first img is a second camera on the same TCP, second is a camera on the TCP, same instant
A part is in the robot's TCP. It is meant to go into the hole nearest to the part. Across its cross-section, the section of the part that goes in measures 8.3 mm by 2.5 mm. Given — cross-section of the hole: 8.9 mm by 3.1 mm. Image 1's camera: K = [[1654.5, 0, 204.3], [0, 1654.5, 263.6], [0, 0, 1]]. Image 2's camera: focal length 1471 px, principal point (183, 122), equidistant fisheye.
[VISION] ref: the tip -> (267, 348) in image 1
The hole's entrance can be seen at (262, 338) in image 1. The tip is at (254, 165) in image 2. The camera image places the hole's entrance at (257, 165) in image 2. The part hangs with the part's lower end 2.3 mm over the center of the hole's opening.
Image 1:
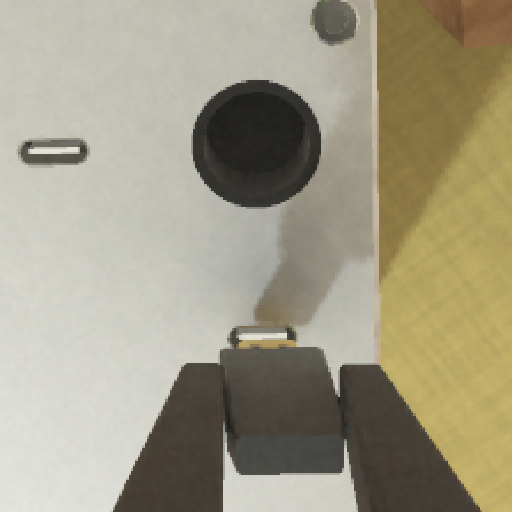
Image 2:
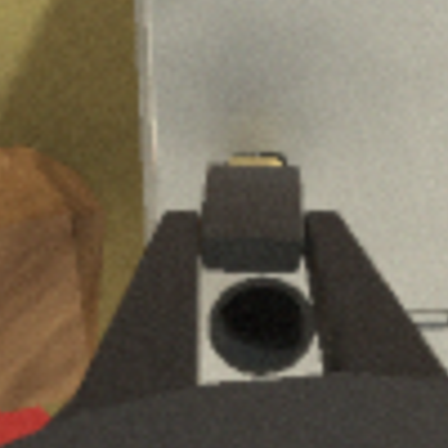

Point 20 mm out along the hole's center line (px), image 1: (265, 388)
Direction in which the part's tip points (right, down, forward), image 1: [-0.03, -0.27, 0.96]
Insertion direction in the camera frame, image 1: [0.01, -0.27, 0.96]
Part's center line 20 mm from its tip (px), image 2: (252, 208)
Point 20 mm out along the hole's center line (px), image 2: (262, 207)
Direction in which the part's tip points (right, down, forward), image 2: [0.06, -0.27, 0.96]
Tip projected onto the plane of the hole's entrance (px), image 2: (253, 161)
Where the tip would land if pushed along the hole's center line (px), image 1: (267, 342)

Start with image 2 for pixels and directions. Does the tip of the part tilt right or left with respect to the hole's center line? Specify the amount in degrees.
Right, 2°

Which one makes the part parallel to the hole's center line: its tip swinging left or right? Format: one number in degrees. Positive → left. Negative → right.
2

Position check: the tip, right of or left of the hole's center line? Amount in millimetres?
Left, 1 mm

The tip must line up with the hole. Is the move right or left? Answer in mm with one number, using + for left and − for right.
-1

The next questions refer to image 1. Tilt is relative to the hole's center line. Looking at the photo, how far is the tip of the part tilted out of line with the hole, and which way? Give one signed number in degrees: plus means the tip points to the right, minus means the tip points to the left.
-2°

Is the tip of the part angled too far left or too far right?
Too far left
